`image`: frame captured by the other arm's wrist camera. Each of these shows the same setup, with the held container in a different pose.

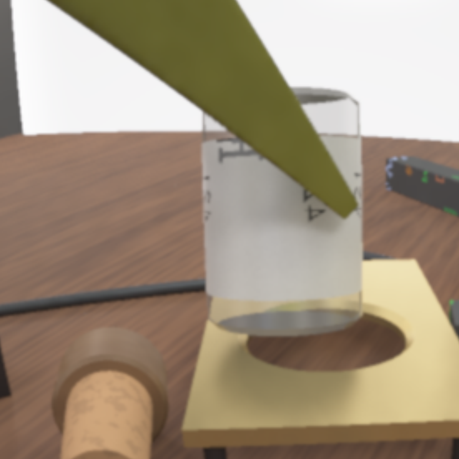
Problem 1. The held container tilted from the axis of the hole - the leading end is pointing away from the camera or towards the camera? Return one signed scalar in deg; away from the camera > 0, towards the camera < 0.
-13

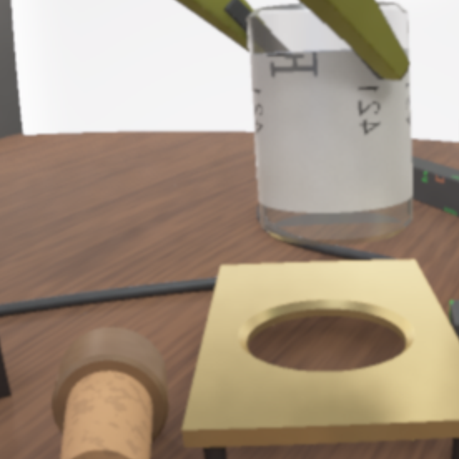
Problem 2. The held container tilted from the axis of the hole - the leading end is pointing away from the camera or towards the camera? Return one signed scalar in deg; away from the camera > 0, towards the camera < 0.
-1

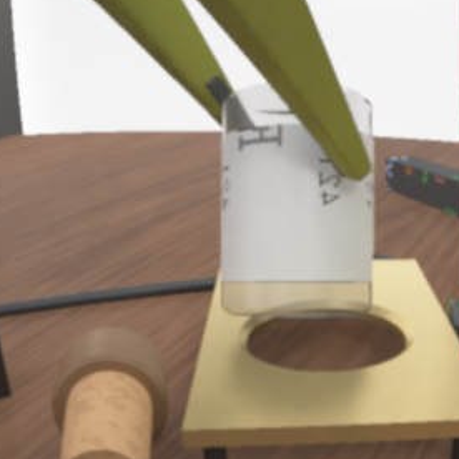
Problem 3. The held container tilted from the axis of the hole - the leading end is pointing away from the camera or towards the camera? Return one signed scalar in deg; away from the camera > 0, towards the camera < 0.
-21

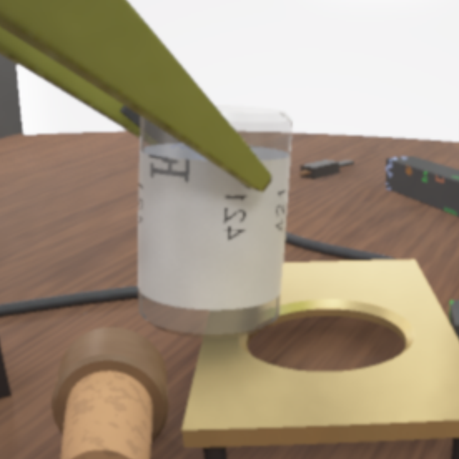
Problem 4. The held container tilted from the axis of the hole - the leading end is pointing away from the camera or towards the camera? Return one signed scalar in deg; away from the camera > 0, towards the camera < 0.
-3

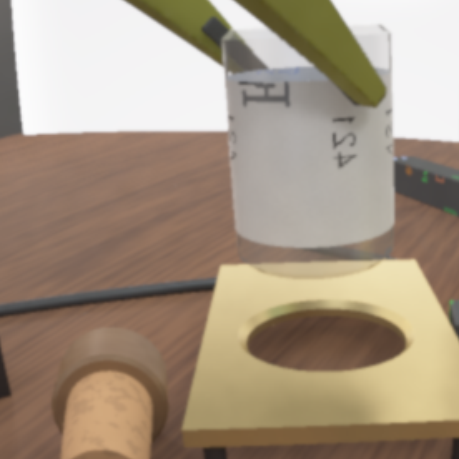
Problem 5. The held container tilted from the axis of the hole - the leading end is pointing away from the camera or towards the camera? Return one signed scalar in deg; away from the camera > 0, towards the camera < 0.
2

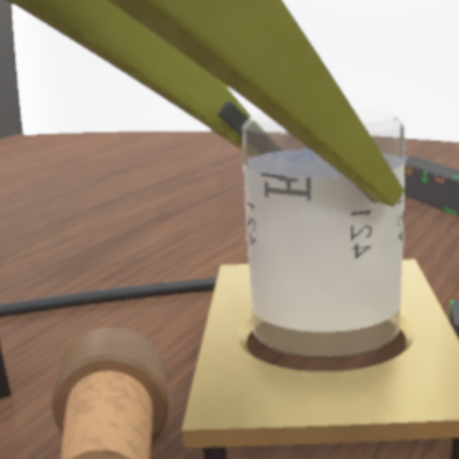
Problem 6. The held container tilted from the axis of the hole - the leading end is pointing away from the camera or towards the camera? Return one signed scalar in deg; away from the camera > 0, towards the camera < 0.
0

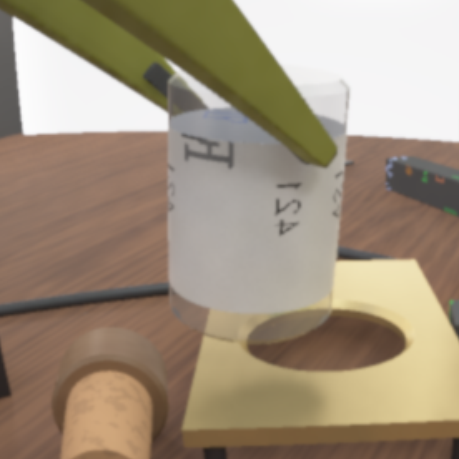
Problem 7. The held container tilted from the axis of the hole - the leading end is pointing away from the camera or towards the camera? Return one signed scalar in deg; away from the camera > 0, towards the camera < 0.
4

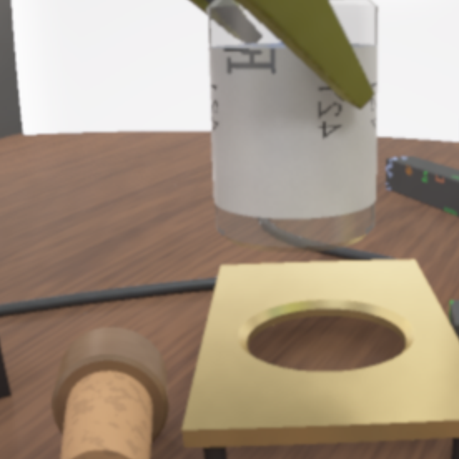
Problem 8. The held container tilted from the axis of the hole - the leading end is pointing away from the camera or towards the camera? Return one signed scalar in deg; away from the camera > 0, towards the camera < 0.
1
